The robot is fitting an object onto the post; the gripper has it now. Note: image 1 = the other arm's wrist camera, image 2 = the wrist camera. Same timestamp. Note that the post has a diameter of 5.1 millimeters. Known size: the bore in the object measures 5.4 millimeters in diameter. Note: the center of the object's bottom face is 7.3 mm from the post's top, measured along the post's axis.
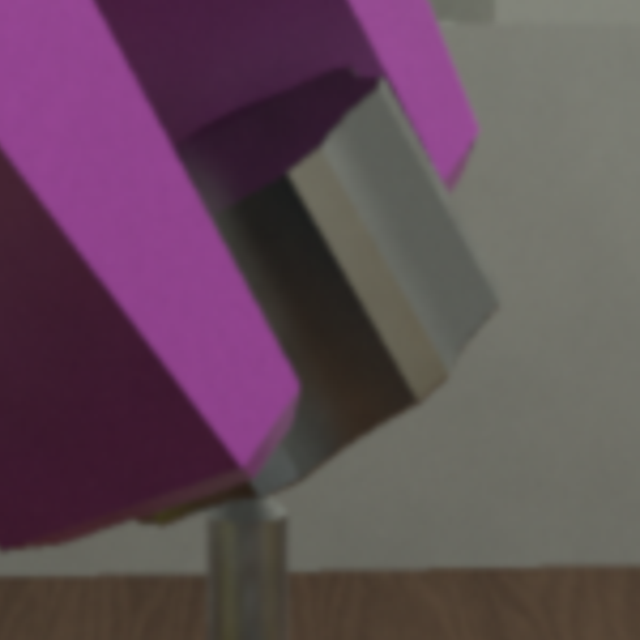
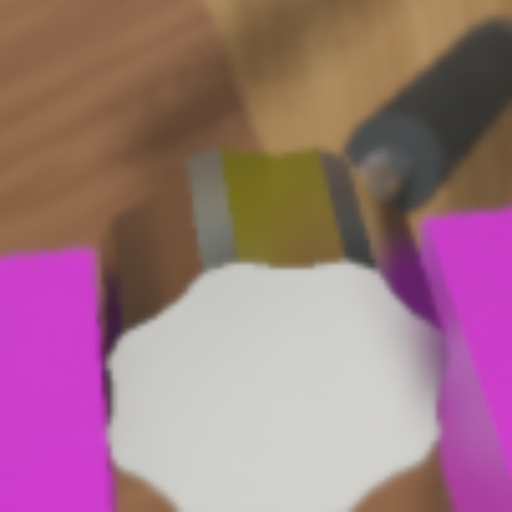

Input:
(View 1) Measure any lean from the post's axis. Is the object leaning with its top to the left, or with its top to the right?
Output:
Top to the left
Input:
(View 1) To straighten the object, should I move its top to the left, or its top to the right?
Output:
Top to the right
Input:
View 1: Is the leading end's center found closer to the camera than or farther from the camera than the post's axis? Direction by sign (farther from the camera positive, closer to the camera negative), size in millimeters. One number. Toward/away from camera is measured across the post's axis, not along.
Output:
-6.3
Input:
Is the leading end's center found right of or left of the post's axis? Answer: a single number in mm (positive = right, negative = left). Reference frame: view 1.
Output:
+4.0
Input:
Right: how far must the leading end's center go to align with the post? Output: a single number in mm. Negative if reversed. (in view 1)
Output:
-4.0
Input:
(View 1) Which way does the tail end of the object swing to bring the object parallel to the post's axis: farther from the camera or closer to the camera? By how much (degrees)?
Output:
10.2° farther
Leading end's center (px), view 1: (311, 392)
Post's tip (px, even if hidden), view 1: (246, 494)
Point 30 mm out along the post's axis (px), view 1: (243, 17)
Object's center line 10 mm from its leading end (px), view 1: (230, 252)
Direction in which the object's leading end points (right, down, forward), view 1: [0.48, 0.87, 0.11]
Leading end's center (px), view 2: (255, 277)
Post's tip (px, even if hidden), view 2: (237, 324)
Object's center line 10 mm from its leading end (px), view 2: (269, 356)
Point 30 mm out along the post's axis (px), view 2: (116, 447)
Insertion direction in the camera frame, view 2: [0.28, -0.25, 0.93]
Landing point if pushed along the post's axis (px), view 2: (279, 254)
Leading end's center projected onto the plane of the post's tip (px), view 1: (312, 515)
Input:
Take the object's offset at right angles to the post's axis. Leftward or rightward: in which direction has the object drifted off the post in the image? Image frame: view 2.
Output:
Rightward
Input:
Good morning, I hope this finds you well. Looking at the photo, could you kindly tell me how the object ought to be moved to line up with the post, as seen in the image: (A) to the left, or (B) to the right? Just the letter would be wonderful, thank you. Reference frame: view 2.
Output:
A
